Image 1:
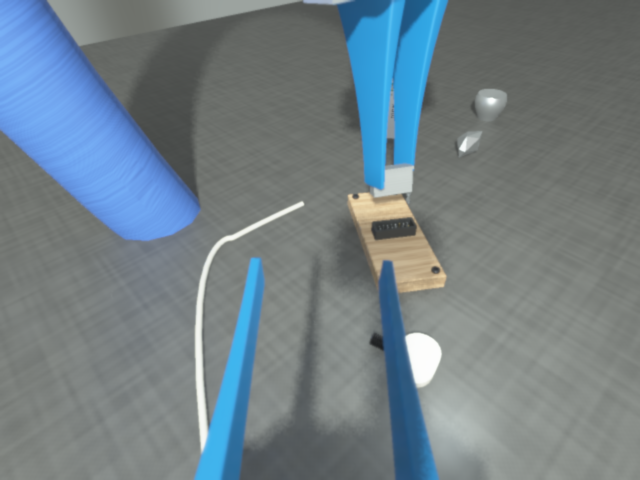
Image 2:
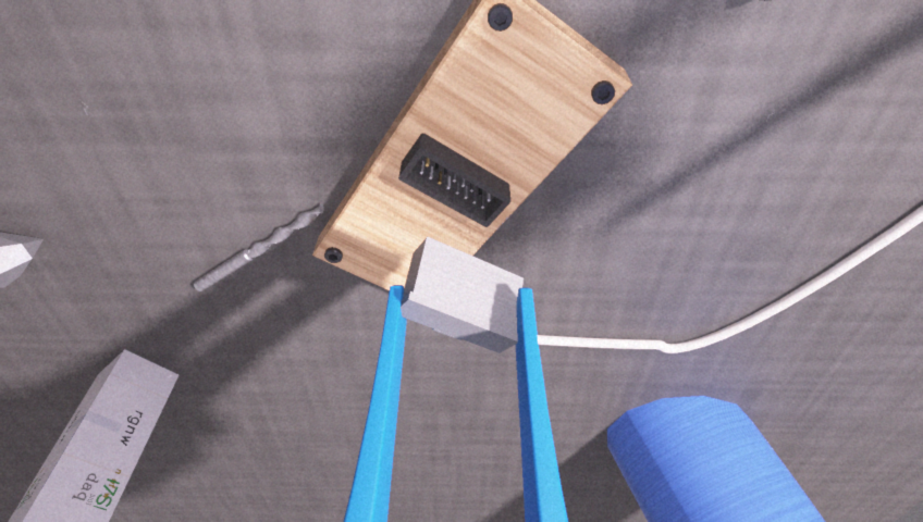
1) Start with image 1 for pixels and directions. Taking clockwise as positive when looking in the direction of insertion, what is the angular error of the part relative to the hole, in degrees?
-5°
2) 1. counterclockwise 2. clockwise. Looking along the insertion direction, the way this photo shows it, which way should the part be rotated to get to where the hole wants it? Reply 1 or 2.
2
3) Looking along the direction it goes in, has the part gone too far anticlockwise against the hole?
Yes
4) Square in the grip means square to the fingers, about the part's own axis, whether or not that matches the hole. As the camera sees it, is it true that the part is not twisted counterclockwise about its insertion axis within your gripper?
Yes
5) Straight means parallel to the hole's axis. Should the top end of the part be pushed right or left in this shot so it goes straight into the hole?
Right.
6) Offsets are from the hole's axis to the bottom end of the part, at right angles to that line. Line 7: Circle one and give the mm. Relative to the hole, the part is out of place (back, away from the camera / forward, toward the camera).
Forward, toward the camera, 1.3 mm
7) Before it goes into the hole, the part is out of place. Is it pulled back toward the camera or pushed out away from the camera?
Pulled back
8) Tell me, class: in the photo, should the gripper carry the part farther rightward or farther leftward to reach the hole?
It should carry it farther rightward.
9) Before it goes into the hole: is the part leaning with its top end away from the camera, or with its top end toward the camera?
away
